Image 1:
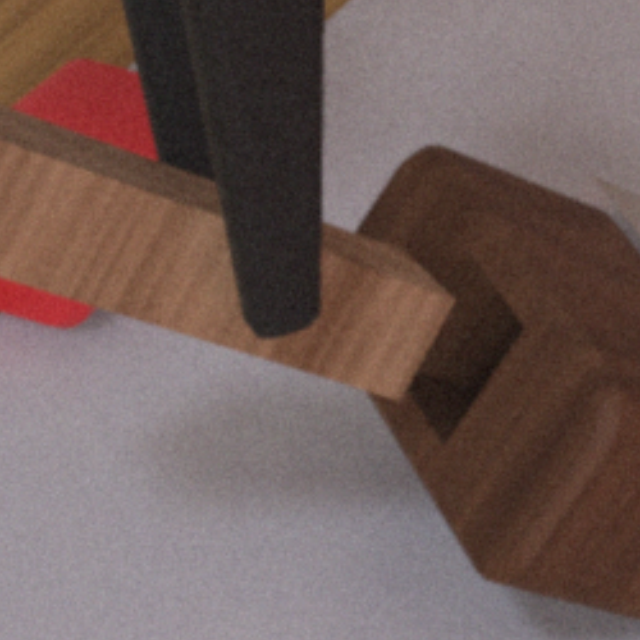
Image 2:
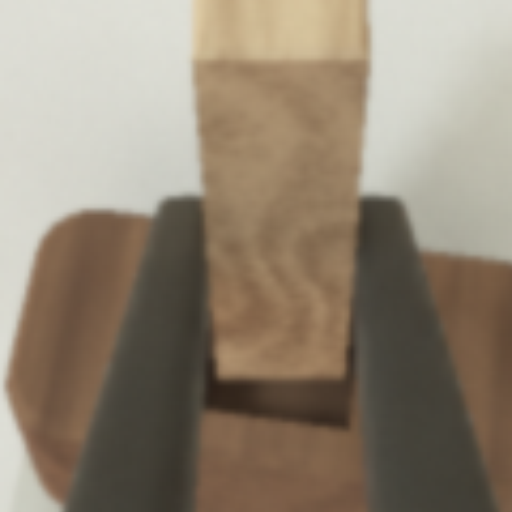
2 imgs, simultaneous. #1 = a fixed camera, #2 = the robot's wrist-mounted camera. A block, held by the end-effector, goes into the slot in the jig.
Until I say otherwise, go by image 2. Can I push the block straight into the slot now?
No. Roll the block 8° clockwise, as seen from its tail end. Then slide it straight in.
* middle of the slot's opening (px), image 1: (455, 345)
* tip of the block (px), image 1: (407, 326)
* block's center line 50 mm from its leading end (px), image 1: (63, 211)
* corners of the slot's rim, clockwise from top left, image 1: (467, 247), (524, 328), (443, 446), (390, 362)
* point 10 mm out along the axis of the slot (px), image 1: (395, 325)
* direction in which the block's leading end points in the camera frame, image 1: [0.65, 0.30, 0.70]
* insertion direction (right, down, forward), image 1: [0.65, 0.30, 0.70]
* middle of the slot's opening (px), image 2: (281, 345)
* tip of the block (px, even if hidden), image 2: (281, 322)
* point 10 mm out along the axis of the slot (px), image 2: (281, 314)
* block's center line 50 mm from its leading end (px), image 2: (281, 118)
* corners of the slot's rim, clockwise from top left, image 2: (217, 265), (366, 284), (349, 430), (192, 409)
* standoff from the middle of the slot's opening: 8 mm
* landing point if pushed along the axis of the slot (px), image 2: (281, 348)
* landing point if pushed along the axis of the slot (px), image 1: (457, 343)
